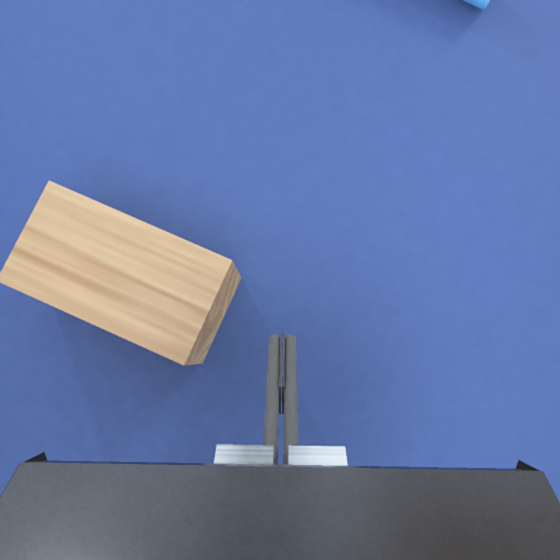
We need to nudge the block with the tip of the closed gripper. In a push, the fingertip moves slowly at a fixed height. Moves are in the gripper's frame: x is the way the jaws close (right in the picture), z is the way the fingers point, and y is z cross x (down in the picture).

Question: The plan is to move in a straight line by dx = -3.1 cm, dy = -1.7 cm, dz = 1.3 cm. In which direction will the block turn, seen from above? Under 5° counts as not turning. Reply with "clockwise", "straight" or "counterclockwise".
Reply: counterclockwise
